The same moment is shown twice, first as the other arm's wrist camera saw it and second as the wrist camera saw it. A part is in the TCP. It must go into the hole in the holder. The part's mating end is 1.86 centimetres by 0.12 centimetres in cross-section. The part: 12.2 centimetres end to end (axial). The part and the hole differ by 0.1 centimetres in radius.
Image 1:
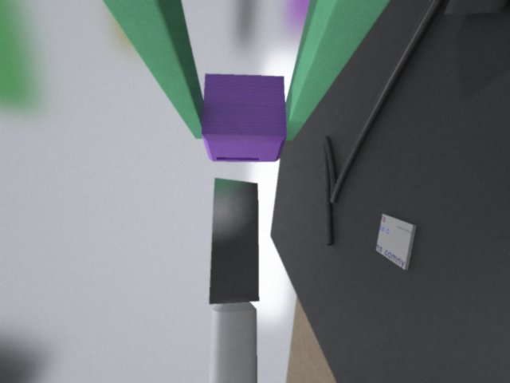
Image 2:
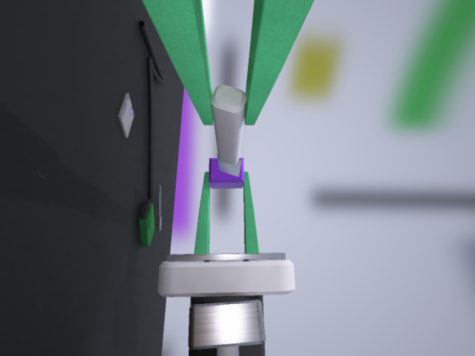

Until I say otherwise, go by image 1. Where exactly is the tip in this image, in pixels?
(236, 180)

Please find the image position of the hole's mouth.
(237, 158)

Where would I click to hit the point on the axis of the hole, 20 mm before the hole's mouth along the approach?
(237, 199)

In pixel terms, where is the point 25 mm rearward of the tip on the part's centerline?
(235, 243)

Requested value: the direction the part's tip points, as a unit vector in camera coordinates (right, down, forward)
[0.00, -0.96, 0.28]

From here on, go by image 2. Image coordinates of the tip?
(229, 173)

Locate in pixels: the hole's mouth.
(229, 162)

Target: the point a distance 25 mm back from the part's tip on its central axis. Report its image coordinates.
(229, 165)

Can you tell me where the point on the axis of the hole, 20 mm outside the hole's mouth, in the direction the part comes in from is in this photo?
(229, 156)

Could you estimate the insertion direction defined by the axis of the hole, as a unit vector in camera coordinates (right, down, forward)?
[-0.03, 0.25, 0.97]

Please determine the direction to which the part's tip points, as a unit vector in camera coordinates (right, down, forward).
[-0.03, 0.25, 0.97]

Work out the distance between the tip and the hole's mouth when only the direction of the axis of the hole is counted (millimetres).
16.5

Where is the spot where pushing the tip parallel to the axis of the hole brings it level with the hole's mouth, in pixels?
(229, 178)

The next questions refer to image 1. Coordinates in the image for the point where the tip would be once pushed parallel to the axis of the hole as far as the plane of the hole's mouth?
(237, 143)

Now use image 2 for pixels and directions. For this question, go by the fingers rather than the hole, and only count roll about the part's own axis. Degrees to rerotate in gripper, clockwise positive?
-19.1°

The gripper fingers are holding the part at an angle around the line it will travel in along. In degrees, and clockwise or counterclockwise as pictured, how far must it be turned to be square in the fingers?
19.1 degrees, counterclockwise

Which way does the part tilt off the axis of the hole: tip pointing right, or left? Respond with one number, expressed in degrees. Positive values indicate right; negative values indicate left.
0.0

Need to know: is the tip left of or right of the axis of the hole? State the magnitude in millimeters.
0.1 mm left

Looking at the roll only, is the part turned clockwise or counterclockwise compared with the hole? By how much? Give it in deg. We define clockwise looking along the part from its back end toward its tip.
19.1° clockwise

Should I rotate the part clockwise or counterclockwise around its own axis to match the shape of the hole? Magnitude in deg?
19.1° counterclockwise

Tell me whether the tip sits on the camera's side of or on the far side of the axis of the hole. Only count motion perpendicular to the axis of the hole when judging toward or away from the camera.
camera's side

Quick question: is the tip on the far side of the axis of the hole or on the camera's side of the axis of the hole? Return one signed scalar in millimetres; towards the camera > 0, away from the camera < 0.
16.0
